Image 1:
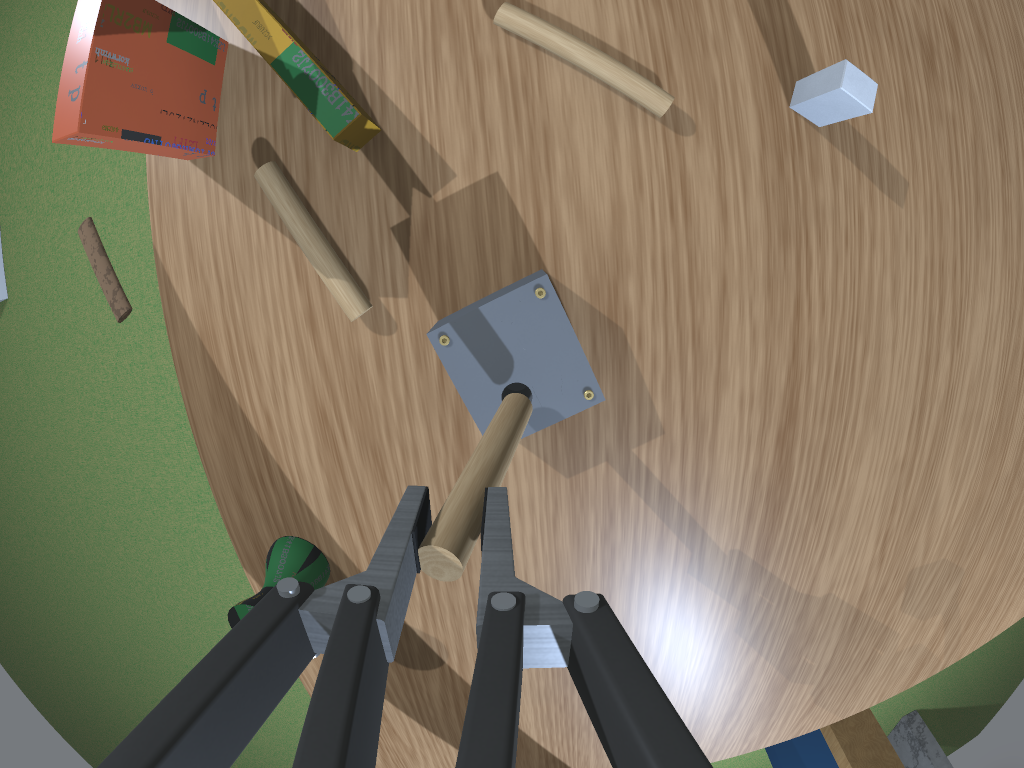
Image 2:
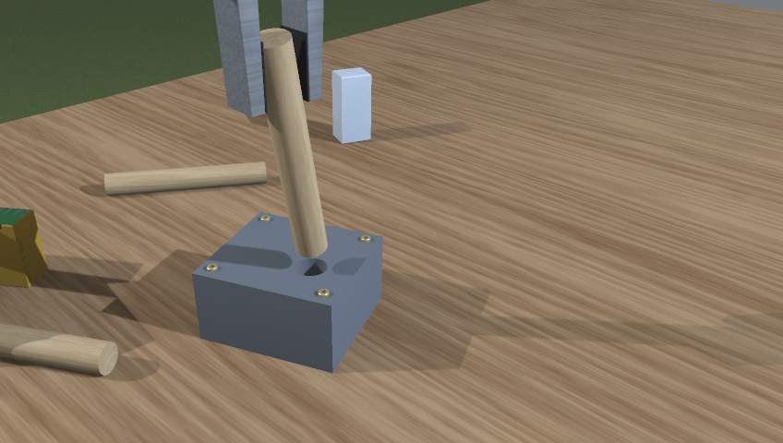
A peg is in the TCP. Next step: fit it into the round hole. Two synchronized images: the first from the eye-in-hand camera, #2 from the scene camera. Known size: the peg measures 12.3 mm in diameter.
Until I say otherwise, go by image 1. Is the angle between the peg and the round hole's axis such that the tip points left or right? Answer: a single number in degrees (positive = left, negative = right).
-13
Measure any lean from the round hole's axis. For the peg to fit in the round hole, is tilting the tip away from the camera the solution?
Yes
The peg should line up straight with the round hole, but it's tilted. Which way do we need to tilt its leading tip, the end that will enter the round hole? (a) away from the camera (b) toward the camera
a
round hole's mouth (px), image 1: (516, 397)
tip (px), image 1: (517, 407)
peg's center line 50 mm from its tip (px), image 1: (481, 480)
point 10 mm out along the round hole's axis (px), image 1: (517, 405)
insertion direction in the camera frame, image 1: [0.00, -0.30, 0.95]
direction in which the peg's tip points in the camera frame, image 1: [0.23, -0.40, 0.89]
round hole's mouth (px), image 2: (311, 266)
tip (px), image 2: (311, 246)
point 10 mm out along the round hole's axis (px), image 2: (310, 244)
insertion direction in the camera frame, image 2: [-0.02, 0.88, 0.48]
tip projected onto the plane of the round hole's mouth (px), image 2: (312, 267)
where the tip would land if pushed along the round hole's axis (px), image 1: (516, 399)
